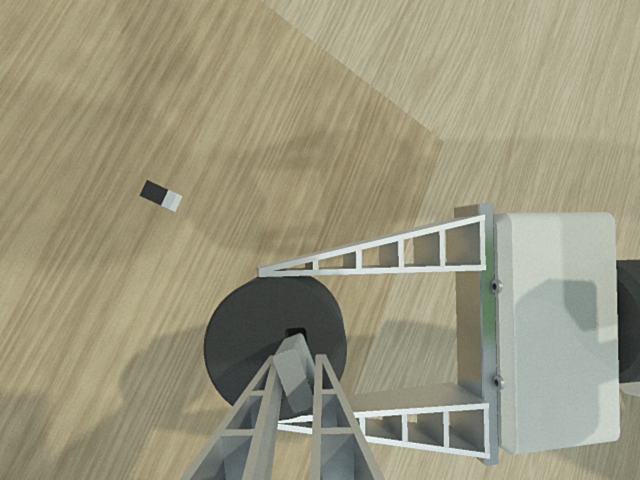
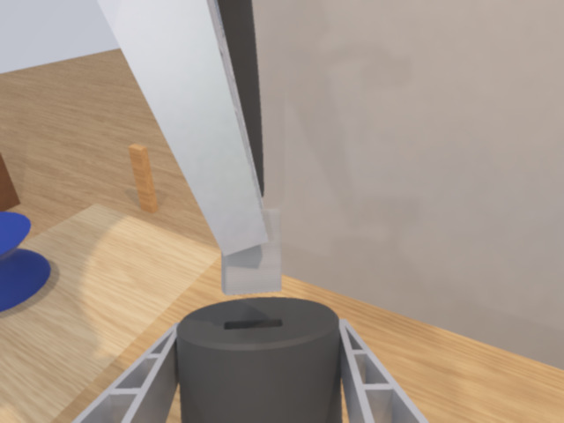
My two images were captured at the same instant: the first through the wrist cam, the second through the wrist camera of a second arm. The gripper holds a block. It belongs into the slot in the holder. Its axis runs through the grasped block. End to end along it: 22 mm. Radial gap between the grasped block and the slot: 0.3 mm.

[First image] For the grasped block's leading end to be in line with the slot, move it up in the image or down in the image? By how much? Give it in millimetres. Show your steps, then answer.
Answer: Leading end at (301, 360), slot at (297, 352)
Gap along the axis ≈ 9.5 mm
Pushed straight in, it lands at (303, 352)
Its miss has a component of 0.6 px up in the image
Scale that way ≈ 3.13 px/mm
Offset = 0.6 / 3.13 = 0.2 mm
Answer: Down, 0.2 mm
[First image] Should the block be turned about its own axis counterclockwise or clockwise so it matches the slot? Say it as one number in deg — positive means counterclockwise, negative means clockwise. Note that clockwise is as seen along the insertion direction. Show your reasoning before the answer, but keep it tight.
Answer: Across its leading end, its midline runs from (291, 364) to (311, 356)
Matched to the slot, that would run from (290, 361) to (312, 359)
So it's rolled about 17° counterclockwise
Answer: -17
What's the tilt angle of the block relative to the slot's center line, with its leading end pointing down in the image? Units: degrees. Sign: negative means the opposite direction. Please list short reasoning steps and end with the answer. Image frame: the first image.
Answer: Leading end at (301, 360)
20 mm back along its center line: (294, 379)
If it were straight, that would be at (296, 381)
The difference has a component of 2.7 px up in the image
At about 3.92 px/mm, that's 2.7 / 3.92 = 0.7 mm
Its tail end leans asin(0.7 / 20) = 2° that way, so its leading end points down in the image
Answer: 2
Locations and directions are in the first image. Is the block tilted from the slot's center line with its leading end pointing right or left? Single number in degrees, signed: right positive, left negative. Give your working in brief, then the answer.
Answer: Leading end at (301, 360)
20 mm back along its center line: (294, 379)
If it were straight, that would be at (296, 381)
The difference has a component of 2.0 px left
At about 3.93 px/mm, that's 2.0 / 3.93 = 0.5 mm
Its tail end leans asin(0.5 / 20) = 1° that way, so its leading end points right
Answer: 1
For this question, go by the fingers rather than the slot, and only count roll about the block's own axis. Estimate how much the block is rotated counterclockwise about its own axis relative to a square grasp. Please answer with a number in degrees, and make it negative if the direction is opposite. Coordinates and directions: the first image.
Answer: 20
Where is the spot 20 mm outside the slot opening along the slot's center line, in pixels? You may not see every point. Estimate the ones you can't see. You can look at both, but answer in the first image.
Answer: (292, 371)
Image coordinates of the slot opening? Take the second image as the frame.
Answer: (253, 324)
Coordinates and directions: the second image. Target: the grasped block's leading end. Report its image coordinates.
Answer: (251, 291)
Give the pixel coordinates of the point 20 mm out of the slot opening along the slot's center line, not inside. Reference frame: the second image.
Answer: (249, 250)
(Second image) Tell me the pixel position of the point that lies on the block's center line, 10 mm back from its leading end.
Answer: (251, 253)
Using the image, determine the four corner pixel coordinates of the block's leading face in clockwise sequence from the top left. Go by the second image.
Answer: (220, 290), (275, 286), (282, 291), (225, 295)
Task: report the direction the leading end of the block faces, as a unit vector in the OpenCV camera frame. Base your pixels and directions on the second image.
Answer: [0.00, 1.00, 0.02]
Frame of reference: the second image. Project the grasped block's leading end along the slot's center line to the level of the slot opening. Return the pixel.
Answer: (253, 326)
